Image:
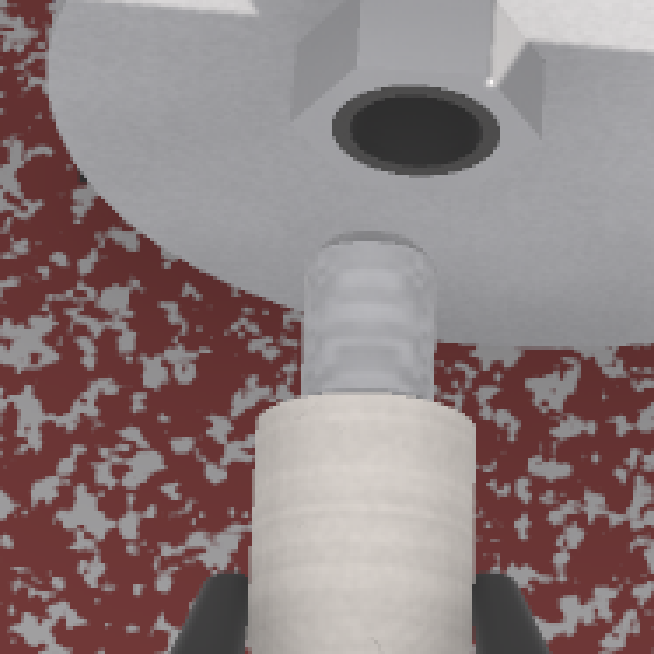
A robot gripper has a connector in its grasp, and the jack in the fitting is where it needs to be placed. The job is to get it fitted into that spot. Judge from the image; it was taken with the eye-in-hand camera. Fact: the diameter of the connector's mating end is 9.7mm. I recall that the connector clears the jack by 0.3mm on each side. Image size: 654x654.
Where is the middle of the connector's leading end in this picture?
(371, 248)
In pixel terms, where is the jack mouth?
(415, 131)
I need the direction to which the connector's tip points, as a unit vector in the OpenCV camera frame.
[0.03, -0.95, 0.31]
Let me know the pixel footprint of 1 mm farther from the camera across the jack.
6.9
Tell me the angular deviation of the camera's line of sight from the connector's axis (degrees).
68°
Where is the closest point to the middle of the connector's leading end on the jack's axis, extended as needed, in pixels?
(408, 266)
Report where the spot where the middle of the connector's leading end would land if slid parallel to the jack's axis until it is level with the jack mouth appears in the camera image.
(380, 112)
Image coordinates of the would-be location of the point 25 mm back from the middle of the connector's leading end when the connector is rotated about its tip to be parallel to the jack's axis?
(351, 561)
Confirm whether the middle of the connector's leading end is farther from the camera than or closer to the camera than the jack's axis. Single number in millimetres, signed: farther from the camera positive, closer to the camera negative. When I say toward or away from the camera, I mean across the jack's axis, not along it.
-2.4
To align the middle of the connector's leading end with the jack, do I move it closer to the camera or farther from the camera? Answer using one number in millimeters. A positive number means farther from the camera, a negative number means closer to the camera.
2.4
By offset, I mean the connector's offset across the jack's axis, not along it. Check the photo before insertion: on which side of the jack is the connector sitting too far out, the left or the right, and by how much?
The left, 2.8 mm
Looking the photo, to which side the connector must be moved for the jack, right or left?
Right
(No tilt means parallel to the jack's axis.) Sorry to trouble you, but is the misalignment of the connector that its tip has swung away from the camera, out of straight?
No
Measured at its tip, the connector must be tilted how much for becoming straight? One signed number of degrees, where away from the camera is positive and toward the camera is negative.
+7°
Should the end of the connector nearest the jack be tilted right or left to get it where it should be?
right
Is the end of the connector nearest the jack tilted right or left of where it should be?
left
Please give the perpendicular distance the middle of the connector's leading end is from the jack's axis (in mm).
3.7 mm
